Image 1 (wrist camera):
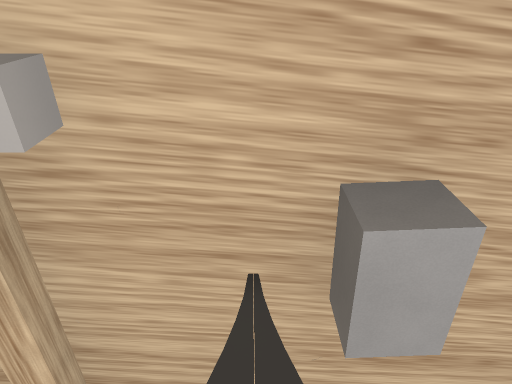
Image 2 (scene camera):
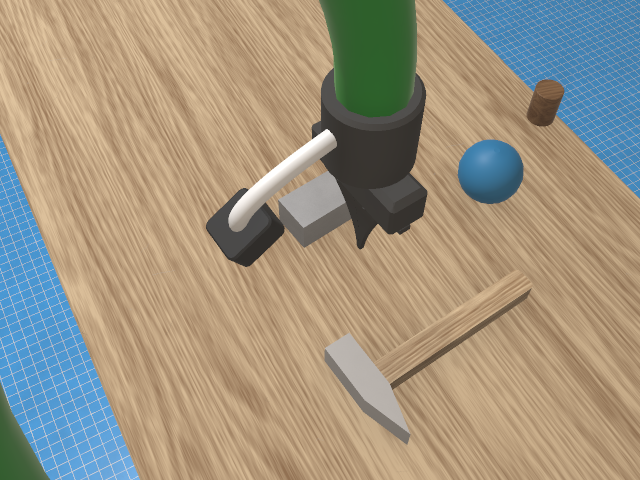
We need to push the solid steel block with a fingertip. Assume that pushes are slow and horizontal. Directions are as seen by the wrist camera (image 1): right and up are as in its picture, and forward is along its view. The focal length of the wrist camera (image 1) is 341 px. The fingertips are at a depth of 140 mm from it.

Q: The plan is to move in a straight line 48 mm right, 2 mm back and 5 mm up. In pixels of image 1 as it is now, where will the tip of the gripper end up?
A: (371, 265)

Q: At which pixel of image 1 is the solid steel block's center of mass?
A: (391, 270)

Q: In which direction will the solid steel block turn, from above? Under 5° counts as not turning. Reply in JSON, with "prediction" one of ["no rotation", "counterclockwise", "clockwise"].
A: {"prediction": "no rotation"}
